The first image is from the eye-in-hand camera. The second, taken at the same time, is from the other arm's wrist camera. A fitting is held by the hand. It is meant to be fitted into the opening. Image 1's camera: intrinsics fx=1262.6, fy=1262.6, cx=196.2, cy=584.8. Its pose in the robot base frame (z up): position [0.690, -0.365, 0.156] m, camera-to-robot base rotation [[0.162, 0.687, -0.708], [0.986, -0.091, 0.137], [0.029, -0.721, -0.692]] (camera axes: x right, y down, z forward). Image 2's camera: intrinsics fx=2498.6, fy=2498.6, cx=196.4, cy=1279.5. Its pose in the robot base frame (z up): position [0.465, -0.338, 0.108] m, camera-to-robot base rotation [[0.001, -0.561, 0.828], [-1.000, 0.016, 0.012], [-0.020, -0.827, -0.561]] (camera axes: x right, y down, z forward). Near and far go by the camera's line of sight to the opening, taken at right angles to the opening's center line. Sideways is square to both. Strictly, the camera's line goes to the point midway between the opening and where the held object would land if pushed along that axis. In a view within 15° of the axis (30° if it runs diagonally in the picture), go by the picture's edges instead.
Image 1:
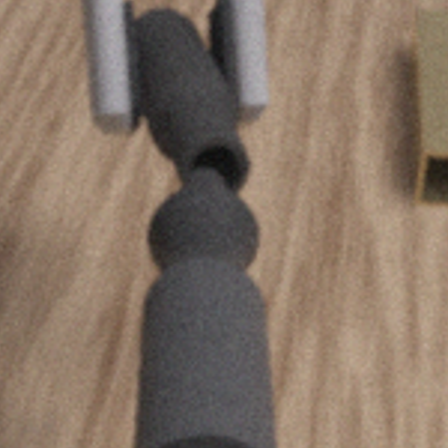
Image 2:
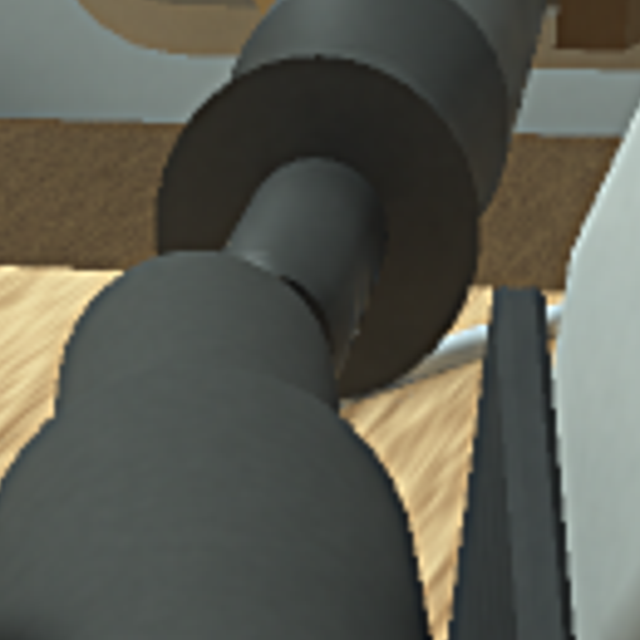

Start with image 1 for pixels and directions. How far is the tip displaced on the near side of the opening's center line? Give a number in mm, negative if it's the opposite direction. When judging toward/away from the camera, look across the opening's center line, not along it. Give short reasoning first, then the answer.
Image 1: tip at (202, 187), opening at (215, 171)
Image 2: tip at (265, 343), opening at (196, 391)
Let g be the gap along the axis, d the offset away from image 1's camera, and s the offset to the right in image 1
s ≈ -2.1 mm
In image 1 it looks 1.0 mm out along the axis: 0.42 g + 0.91 d + 0.01 s = 1.0
In image 2 it looks 1.5 mm out along the axis: 0.31 g - 0.88 d + 0.36 s = 1.5
Solving: g = 4.5 mm, d = -1.0 mm
Answer: 1.0

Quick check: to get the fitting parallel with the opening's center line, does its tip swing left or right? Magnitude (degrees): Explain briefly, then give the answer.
Tip at (202, 187)
50 mm back along its center line: (204, 424)
If it were straight, that would be at (297, 417)
The difference has a component of 87.2 px left
At about 11.36 px/mm, that's 87.2 / 11.36 = 7.7 mm
Its rear end leans asin(7.7 / 50) = 9° that way, so its tip points right
Answer: Left, 9 degrees
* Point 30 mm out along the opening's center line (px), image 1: (265, 286)
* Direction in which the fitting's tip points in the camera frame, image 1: [0.00, -0.66, 0.75]
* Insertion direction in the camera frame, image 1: [-0.16, -0.64, 0.75]
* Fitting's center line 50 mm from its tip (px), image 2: (408, 38)
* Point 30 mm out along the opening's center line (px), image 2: (196, 155)
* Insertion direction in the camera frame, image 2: [0.00, 0.61, -0.79]
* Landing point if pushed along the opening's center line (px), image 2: (268, 388)
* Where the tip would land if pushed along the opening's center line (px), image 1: (196, 171)

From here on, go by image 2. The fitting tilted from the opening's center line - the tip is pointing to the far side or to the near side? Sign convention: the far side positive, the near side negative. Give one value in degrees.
-1

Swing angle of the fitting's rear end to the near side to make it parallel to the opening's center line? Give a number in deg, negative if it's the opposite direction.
1
